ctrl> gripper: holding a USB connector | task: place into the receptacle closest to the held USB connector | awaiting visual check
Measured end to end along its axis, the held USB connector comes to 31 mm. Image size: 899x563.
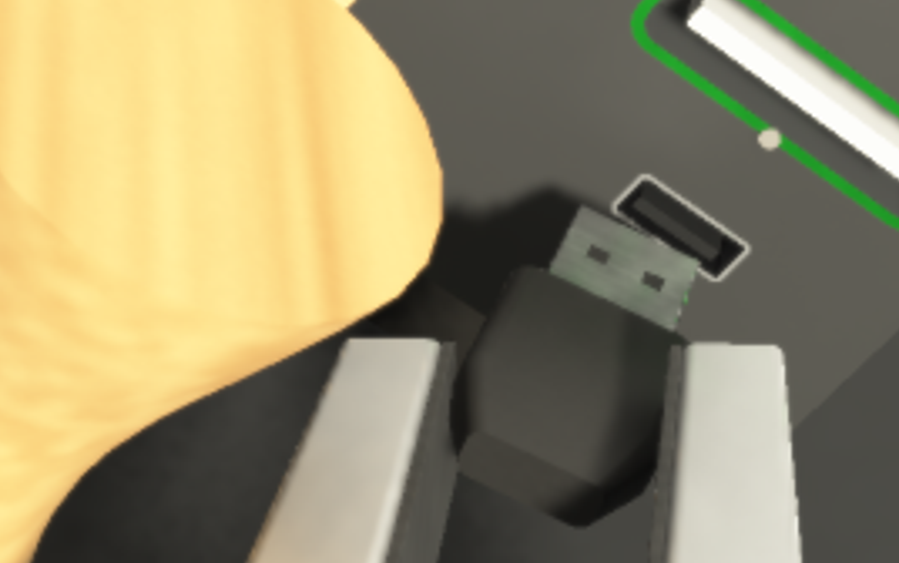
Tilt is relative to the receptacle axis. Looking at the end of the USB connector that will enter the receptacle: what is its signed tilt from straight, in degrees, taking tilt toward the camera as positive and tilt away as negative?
-1.6°
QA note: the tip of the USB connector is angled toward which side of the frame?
Right
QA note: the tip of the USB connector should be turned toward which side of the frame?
Left
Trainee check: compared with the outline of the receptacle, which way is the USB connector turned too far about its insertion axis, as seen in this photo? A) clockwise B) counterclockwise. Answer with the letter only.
B
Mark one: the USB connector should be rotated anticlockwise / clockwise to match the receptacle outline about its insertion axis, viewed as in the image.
clockwise
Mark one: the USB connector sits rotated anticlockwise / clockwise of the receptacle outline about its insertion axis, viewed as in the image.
anticlockwise
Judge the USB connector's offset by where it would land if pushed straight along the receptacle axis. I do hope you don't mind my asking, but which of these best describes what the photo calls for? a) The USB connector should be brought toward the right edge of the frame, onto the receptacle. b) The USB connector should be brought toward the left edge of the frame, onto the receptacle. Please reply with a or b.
a
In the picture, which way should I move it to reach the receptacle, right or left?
right
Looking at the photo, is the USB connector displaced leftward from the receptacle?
Yes
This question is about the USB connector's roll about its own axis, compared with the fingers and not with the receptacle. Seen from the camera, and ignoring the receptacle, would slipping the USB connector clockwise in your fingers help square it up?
No
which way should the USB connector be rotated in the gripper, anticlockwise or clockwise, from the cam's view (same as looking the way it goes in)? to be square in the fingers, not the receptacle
anticlockwise
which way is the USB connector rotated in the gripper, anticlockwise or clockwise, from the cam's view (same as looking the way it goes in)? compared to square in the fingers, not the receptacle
clockwise
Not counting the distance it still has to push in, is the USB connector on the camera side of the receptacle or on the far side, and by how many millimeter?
On the camera side, 3 mm.
